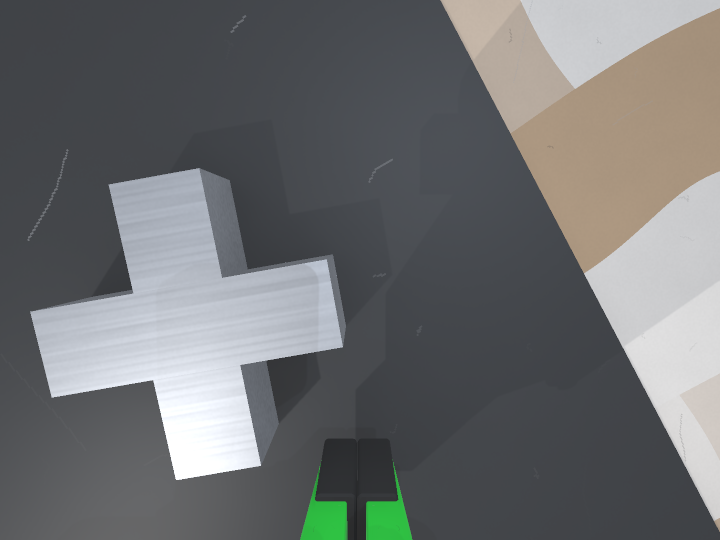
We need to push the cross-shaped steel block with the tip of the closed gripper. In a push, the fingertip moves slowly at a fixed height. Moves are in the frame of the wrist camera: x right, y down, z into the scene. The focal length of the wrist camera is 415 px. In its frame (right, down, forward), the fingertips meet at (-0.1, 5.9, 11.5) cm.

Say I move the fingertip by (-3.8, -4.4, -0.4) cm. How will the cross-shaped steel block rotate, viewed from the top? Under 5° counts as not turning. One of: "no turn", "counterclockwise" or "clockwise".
no turn

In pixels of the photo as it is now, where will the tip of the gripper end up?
(215, 325)
